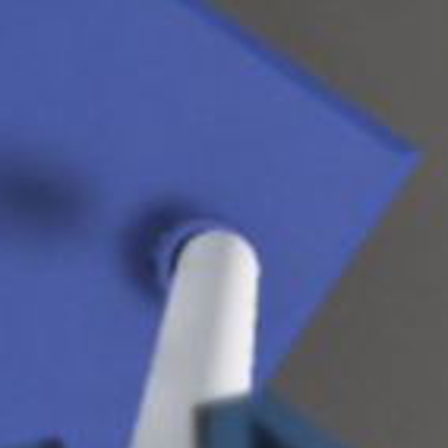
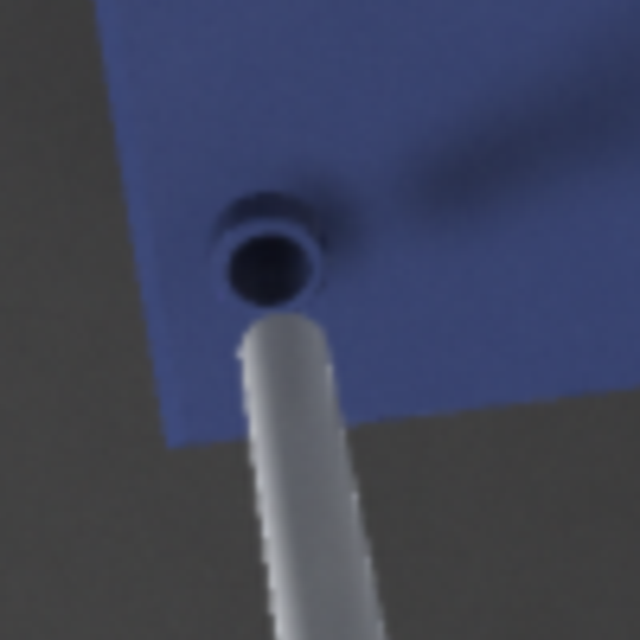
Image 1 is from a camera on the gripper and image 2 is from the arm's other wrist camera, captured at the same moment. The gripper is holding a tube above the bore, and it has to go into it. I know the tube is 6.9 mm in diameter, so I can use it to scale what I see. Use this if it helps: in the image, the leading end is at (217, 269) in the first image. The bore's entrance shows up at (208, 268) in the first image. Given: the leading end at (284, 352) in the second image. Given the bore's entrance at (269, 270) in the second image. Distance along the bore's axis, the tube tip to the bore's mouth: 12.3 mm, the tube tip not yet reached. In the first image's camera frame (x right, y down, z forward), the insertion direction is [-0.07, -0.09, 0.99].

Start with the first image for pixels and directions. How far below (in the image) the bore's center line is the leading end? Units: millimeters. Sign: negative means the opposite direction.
-0.5
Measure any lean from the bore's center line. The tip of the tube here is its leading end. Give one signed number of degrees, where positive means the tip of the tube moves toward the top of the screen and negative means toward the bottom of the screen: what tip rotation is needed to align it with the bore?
-7
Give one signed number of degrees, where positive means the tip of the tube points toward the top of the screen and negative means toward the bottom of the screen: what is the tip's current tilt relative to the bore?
7
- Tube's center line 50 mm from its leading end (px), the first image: (195, 403)
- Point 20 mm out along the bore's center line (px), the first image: (227, 280)
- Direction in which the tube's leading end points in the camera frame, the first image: [0.04, -0.22, 0.97]
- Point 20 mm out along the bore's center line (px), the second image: (284, 403)
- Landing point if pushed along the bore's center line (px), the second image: (275, 273)
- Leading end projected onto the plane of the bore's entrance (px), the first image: (206, 262)
